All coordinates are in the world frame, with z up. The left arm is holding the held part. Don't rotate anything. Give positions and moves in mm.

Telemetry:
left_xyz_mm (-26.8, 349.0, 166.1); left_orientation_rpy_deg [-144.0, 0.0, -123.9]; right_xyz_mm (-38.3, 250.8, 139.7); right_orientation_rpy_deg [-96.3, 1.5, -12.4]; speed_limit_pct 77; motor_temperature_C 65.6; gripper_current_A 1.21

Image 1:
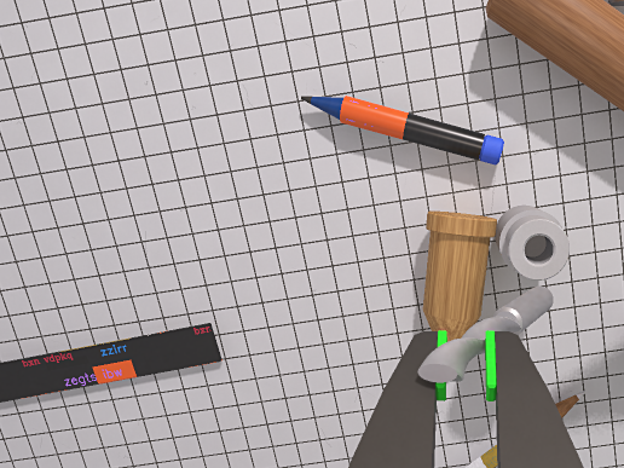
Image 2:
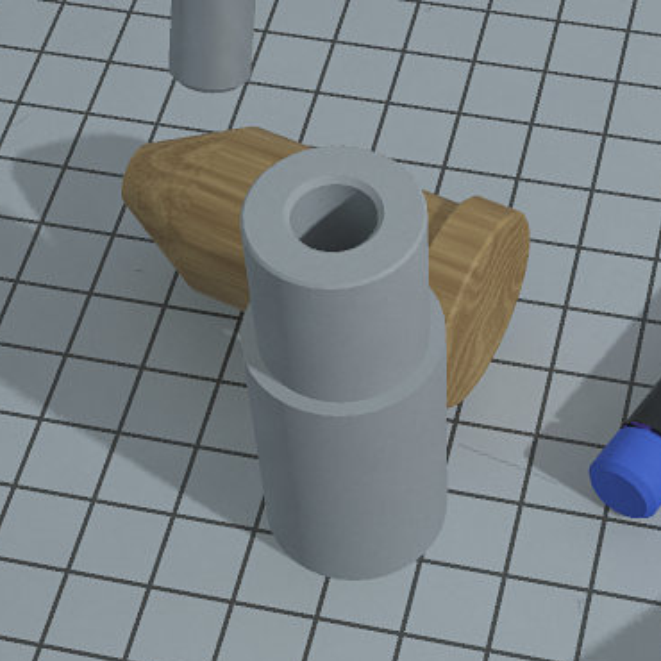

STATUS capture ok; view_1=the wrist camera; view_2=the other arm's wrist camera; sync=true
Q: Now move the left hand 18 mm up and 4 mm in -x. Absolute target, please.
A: (-30.8, 349.0, 184.1)

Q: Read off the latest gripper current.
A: 1.21 A
